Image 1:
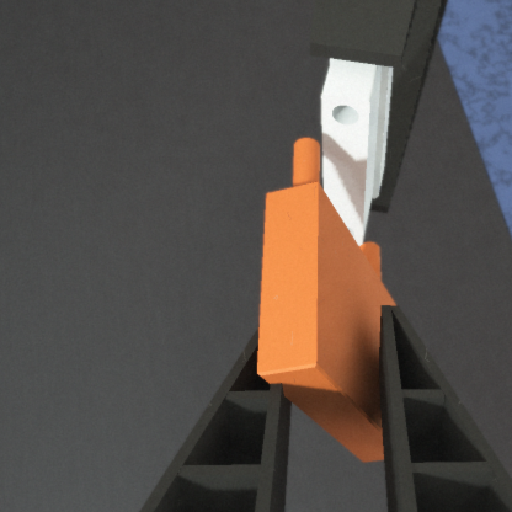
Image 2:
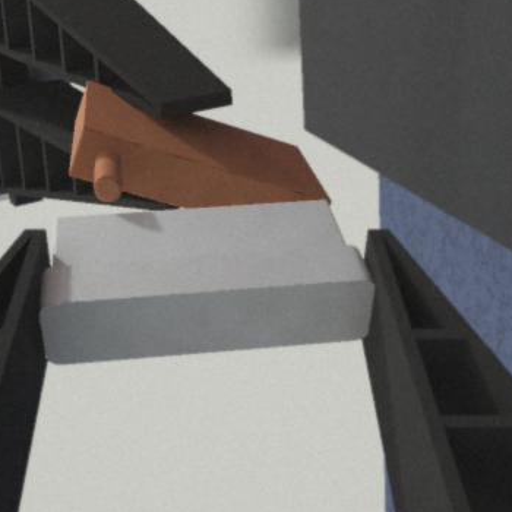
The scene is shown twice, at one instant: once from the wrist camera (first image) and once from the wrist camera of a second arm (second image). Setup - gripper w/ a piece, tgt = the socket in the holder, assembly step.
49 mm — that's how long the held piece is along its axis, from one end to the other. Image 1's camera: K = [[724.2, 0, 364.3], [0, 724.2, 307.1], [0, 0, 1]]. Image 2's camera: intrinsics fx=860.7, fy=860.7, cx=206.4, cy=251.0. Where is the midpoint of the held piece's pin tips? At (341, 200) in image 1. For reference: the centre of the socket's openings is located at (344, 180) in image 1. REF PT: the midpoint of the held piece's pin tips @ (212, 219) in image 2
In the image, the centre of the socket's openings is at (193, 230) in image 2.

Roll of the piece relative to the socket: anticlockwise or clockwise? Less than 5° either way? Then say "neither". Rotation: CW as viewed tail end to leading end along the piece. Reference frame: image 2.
anticlockwise
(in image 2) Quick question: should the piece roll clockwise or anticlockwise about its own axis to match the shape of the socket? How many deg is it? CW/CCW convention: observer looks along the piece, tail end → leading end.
21° clockwise
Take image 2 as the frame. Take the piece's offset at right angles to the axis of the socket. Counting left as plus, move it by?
4 mm
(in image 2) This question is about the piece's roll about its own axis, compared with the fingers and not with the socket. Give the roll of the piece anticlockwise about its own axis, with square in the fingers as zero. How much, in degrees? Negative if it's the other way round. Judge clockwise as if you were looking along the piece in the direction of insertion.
21
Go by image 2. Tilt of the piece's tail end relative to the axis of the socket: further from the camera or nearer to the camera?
further
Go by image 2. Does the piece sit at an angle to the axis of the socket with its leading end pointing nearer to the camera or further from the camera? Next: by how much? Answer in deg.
11° nearer
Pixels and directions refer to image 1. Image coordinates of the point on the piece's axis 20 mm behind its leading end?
(342, 282)
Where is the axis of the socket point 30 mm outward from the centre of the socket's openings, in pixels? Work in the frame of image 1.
(315, 303)
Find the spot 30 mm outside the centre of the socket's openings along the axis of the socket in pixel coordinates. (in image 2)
(176, 144)
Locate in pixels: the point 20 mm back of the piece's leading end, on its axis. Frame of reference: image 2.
(200, 178)
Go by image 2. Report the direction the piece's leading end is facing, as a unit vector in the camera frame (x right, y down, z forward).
[0.10, 0.43, -0.90]
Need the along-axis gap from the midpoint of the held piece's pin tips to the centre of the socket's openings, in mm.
3
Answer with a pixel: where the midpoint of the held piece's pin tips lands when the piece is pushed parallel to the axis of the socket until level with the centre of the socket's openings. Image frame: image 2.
(213, 228)
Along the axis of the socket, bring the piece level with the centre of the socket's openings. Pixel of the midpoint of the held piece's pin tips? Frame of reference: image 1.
(343, 190)
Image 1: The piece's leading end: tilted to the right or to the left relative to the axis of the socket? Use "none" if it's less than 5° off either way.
left
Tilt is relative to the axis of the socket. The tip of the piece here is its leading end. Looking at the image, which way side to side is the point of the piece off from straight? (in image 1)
Left
